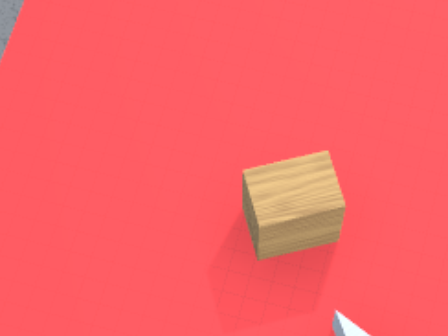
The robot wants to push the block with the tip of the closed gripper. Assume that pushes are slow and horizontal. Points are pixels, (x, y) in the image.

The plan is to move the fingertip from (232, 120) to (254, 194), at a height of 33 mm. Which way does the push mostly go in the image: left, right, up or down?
down

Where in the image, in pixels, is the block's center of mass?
(292, 206)

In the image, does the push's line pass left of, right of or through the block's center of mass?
Left of it

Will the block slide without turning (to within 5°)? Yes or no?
No
